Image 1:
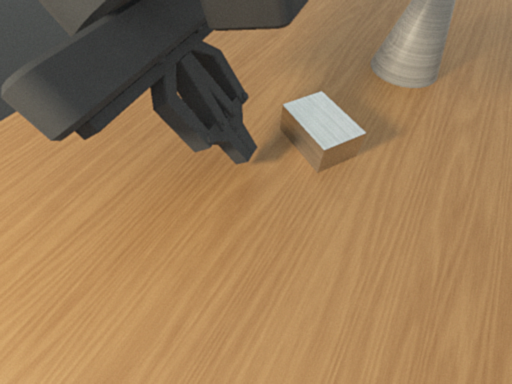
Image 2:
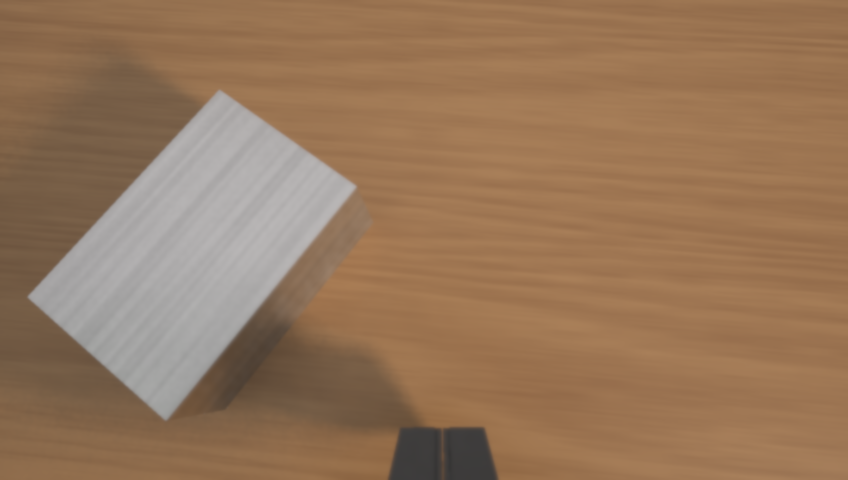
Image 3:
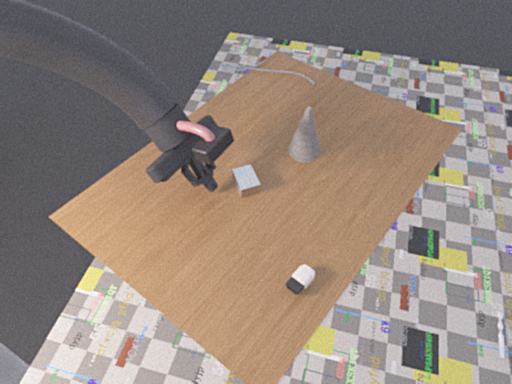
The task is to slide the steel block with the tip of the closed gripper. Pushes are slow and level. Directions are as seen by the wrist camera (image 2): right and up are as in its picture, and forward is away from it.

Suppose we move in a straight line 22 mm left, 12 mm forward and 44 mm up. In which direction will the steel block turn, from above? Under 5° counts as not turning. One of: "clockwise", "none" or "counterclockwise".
counterclockwise

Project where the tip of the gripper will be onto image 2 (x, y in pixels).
(329, 204)

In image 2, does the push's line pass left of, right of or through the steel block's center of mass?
Right of it
